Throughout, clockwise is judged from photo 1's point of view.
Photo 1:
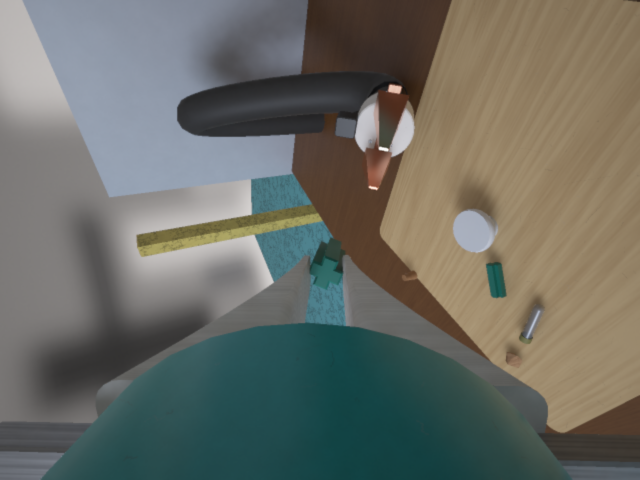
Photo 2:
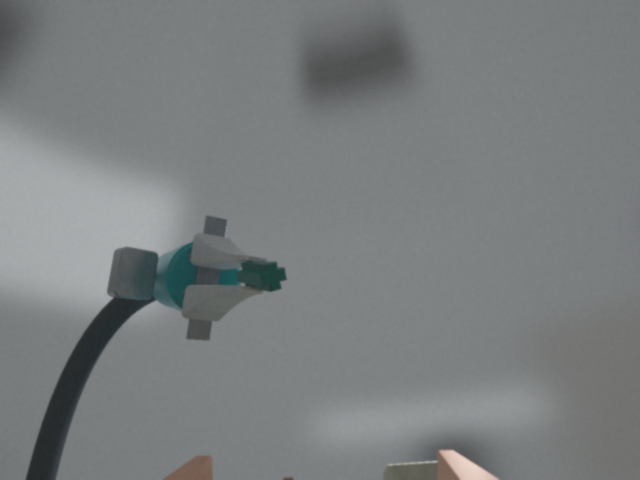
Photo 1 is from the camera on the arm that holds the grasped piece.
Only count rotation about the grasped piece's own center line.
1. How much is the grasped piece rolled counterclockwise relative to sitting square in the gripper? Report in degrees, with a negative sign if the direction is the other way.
-22
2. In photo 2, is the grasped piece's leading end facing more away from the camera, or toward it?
Toward
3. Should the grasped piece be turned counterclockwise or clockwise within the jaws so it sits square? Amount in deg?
Counterclockwise, 22°
